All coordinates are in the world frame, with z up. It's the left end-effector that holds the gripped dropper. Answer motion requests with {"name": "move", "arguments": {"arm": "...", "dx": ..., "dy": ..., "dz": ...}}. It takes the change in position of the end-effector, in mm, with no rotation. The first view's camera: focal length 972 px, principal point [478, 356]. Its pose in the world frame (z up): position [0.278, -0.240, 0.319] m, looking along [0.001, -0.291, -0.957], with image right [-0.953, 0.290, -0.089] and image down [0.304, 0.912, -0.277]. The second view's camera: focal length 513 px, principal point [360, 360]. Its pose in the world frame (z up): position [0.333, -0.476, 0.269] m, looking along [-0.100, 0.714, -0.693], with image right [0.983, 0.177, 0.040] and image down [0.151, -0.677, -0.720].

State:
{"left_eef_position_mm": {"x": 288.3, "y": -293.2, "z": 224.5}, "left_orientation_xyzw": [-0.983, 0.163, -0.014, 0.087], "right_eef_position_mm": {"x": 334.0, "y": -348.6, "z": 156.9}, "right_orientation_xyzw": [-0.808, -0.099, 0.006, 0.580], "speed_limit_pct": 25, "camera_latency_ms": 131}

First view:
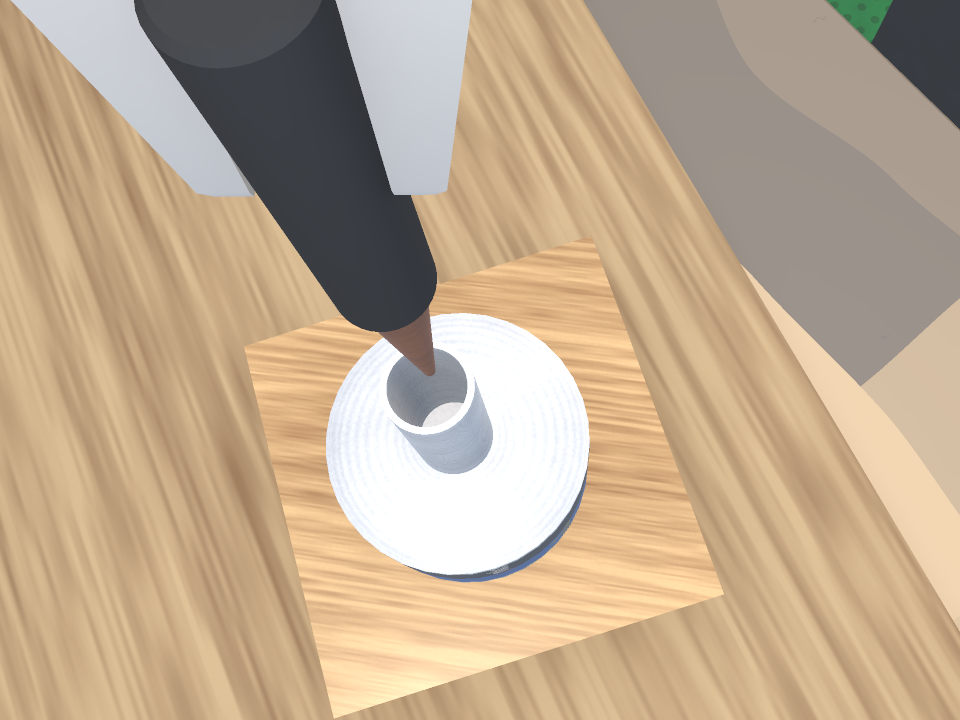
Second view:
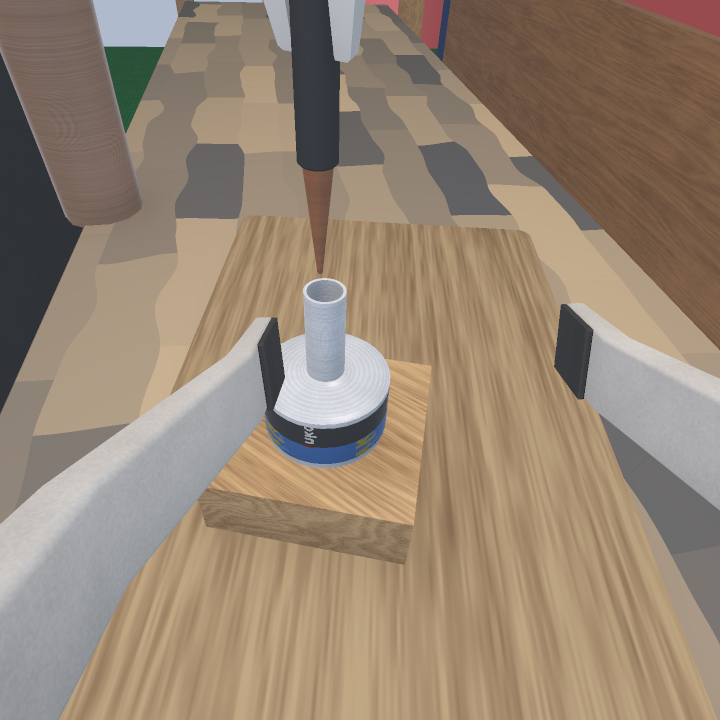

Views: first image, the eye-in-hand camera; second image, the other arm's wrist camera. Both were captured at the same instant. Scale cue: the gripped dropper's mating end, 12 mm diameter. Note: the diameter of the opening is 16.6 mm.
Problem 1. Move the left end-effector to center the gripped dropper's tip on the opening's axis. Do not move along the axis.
{"name": "move", "arguments": {"arm": "left", "dx": 2.1, "dy": 0.2, "dz": 0.0}}
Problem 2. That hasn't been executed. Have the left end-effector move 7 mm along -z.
{"name": "move", "arguments": {"arm": "left", "dx": 0.0, "dy": 0.0, "dz": -7.0}}
